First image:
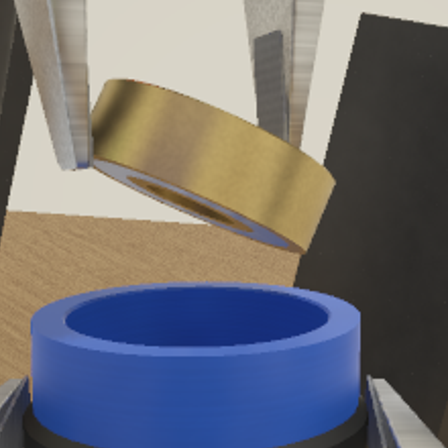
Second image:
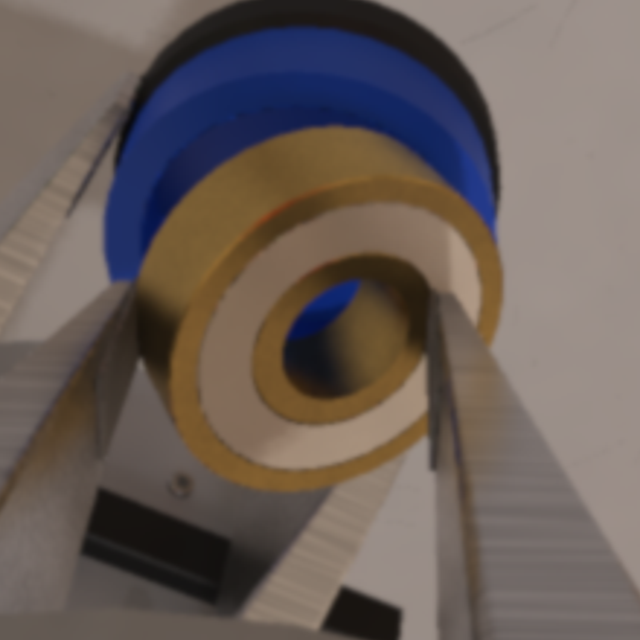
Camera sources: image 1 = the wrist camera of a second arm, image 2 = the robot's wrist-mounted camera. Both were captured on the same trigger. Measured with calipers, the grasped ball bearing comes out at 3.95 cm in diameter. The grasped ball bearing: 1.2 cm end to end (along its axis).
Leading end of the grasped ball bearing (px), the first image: (190, 204)
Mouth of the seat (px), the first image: (199, 312)
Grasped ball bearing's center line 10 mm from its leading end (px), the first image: (215, 147)
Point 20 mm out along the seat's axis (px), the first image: (198, 183)
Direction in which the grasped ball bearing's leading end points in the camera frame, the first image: [-0.38, 0.92, -0.12]
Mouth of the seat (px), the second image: (301, 248)
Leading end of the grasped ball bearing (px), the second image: (302, 283)
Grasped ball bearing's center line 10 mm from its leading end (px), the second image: (338, 329)
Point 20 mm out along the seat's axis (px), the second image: (290, 344)
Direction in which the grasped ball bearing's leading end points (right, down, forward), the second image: [-0.48, -0.39, 0.78]
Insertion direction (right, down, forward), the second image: [-0.05, -0.44, 0.90]
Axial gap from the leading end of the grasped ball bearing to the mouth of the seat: 16.1 mm
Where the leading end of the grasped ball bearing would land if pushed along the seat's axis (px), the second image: (311, 210)
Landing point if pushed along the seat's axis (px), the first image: (190, 304)
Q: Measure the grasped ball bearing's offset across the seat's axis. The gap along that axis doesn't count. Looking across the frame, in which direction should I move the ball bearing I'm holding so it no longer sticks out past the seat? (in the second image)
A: To the left.
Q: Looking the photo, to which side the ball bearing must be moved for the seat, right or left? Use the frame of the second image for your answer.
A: Left
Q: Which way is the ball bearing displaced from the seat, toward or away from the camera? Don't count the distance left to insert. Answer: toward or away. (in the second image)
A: toward
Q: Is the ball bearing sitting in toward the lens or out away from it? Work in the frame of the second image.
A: in
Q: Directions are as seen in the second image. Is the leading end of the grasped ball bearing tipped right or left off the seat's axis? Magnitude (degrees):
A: 26 degrees left
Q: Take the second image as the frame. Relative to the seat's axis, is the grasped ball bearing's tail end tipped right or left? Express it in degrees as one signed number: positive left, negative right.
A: -26
